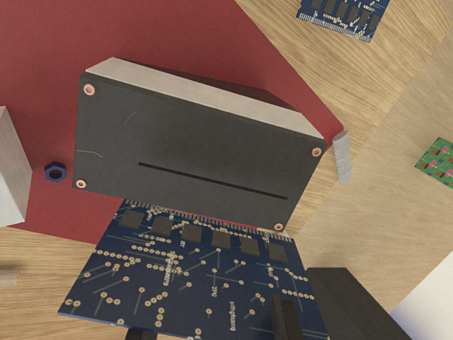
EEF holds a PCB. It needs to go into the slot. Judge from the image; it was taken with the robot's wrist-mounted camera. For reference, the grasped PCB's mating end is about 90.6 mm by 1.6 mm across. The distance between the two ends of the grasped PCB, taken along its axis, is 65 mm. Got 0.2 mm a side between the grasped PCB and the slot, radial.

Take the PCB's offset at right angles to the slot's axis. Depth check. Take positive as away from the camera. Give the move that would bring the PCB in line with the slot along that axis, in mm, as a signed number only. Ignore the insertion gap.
-7
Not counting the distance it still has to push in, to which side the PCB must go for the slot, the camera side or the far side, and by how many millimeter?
To the camera side, 7 mm.
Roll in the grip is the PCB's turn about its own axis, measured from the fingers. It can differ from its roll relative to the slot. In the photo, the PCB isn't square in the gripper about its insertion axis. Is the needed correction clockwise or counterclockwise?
Counterclockwise
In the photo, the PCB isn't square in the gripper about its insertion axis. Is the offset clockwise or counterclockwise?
Clockwise
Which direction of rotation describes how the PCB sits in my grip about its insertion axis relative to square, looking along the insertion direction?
Clockwise
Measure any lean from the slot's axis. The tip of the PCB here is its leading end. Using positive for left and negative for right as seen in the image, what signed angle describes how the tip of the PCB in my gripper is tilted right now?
-2°
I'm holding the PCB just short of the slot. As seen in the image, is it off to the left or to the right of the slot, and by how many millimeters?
To the left, 3 mm
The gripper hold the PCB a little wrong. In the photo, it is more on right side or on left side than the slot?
Left side
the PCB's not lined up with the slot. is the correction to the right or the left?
to the right
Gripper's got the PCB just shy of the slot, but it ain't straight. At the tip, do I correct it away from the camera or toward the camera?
Toward
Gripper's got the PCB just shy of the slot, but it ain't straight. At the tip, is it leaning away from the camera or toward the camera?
Away
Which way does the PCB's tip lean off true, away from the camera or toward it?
Away
